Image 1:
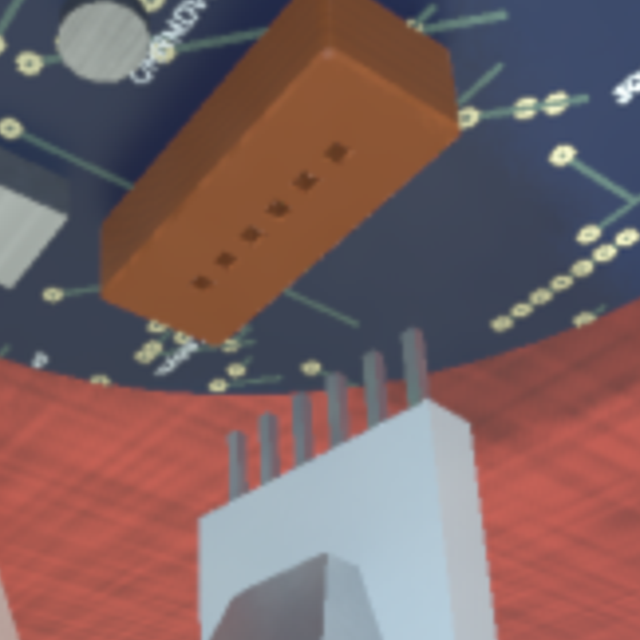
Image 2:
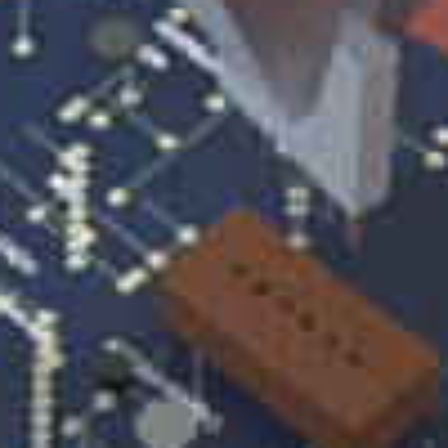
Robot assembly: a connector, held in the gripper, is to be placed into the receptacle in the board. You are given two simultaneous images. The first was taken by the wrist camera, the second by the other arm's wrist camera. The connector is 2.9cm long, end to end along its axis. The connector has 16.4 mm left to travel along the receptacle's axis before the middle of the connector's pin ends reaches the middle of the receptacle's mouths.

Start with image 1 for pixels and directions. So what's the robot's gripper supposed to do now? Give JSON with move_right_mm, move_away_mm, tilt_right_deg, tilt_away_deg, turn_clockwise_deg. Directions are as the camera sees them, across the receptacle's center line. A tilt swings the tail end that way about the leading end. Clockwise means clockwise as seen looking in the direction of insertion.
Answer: {"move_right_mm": -3.4, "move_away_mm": -0.2, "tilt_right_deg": 0, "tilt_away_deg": -1, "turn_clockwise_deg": -7}
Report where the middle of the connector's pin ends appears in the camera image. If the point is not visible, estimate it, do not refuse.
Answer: [318, 387]
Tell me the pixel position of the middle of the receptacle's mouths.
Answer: [264, 224]
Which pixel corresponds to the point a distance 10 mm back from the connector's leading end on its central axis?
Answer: [325, 504]
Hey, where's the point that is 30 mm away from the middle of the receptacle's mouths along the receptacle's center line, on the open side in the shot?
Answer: [281, 548]
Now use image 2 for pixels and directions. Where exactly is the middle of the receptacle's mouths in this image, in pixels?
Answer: [297, 313]
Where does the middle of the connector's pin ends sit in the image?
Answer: [300, 189]
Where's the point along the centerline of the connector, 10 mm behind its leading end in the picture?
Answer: [303, 124]
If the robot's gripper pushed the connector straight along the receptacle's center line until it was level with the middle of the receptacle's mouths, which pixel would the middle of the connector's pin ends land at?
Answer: [300, 288]
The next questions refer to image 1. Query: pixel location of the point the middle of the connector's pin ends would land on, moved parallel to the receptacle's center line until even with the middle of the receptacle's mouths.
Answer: [306, 221]
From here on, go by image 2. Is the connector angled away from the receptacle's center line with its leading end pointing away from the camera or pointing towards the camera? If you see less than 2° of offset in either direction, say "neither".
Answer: neither
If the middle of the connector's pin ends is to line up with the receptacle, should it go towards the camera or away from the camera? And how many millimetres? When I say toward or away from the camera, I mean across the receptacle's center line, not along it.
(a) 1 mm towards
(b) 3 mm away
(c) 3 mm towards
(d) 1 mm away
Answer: c
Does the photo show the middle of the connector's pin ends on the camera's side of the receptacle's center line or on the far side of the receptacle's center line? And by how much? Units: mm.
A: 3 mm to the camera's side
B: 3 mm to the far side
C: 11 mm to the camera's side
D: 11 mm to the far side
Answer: B
